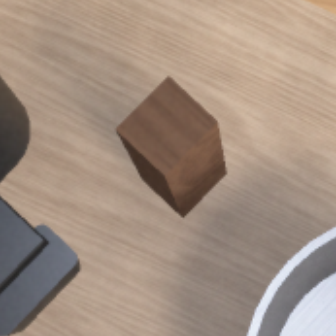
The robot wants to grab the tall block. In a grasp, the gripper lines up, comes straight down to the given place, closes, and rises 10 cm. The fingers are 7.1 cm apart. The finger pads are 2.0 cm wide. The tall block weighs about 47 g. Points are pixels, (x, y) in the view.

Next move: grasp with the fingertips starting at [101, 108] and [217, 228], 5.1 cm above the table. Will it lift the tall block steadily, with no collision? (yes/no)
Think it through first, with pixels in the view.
Way in: clear.
The fingers overlap it by 5.3 cm from their tips.
Width at the pads: 2.5 cm
Once gripped, the pads press on it head-on.
Weight: about 47 g
Center of mass: [176, 153], 1.0 cm horizontally from the middle of where it's gripped
The pads can hold that.
Answer: yes
